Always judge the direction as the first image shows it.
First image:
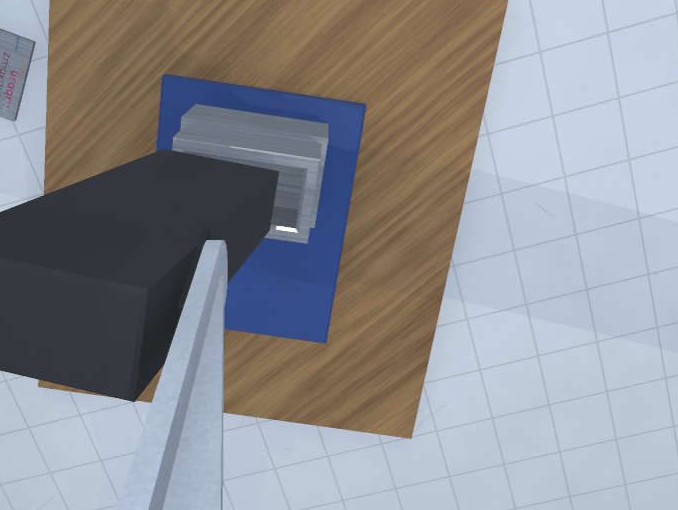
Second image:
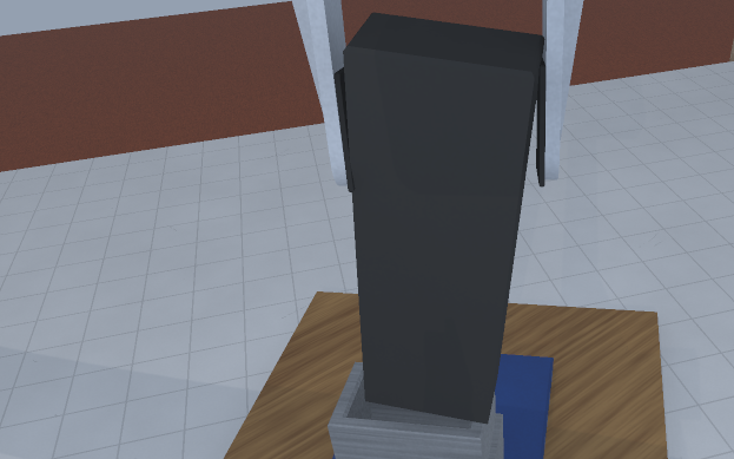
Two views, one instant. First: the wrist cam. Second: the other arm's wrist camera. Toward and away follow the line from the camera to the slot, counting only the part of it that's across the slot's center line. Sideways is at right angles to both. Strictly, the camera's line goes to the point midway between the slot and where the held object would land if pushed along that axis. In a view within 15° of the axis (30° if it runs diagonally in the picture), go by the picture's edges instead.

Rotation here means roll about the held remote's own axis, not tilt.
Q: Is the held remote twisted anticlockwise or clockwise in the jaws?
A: clockwise
